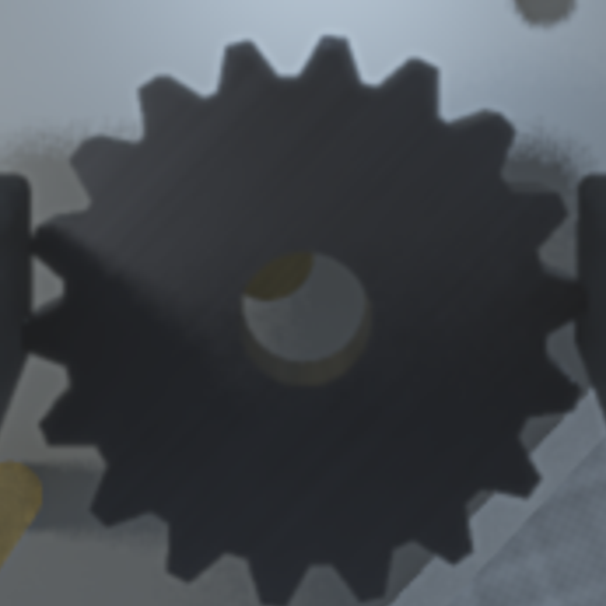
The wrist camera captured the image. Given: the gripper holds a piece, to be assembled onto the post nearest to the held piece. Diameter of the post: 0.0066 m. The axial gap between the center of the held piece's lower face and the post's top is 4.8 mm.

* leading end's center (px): (303, 299)
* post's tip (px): (267, 253)
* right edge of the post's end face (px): (313, 253)
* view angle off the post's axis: 4.1°
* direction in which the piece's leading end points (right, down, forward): [0.00, 0.06, 1.00]
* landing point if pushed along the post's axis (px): (303, 293)
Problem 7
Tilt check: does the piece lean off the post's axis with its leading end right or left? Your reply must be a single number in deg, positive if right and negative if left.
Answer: -0.3
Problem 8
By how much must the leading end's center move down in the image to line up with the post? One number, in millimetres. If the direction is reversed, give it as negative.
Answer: -2.7
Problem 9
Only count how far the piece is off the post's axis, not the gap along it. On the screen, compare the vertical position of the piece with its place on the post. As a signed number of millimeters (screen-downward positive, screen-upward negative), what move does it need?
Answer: -2.7 mm
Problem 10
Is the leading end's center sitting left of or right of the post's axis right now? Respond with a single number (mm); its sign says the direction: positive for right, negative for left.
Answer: 2.6
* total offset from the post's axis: 3.8 mm
